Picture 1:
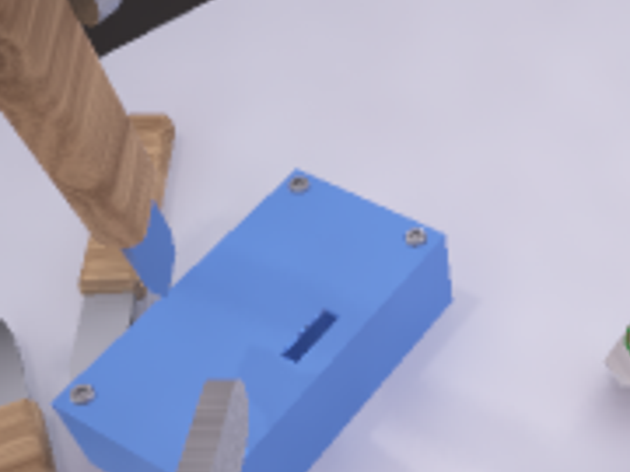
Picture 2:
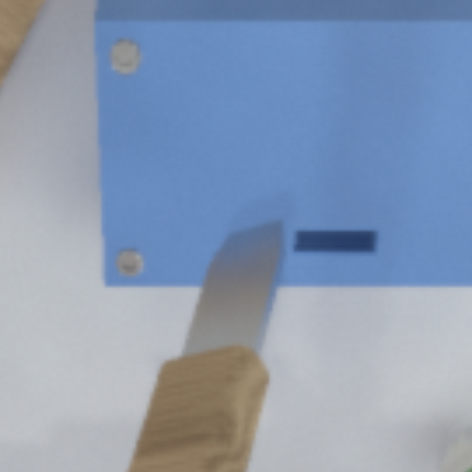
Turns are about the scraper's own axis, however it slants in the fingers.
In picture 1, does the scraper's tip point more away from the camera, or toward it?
Away

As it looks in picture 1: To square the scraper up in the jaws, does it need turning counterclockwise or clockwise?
Clockwise

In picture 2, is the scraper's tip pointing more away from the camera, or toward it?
Away

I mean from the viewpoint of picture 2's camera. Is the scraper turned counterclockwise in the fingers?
Yes
